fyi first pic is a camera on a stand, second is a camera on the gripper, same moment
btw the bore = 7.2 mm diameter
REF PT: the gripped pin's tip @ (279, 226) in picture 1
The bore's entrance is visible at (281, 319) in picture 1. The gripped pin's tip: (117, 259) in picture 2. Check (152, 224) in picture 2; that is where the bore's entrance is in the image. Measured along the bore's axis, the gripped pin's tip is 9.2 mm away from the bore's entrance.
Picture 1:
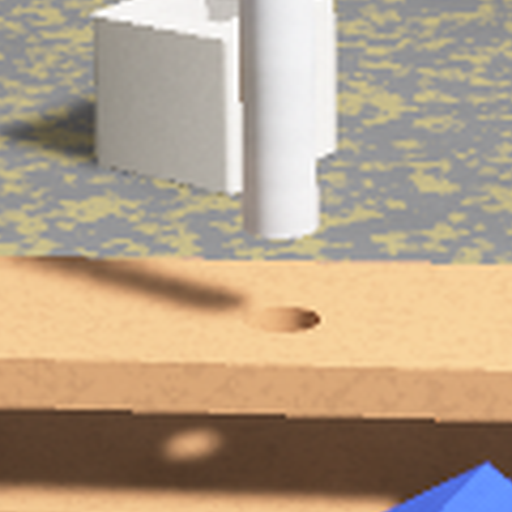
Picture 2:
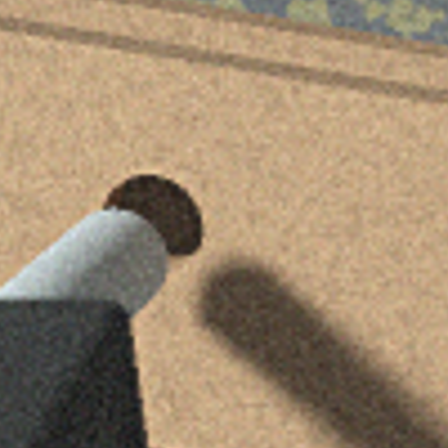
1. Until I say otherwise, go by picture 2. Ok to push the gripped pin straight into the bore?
Yes. It's lined up and straight, so guide it straight in.
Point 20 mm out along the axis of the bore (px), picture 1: (278, 116)
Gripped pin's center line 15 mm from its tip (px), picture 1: (277, 71)
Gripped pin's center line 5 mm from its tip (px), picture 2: (97, 278)
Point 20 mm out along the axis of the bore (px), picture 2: (70, 298)
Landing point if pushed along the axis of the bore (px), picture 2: (152, 227)
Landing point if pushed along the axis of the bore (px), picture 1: (281, 319)
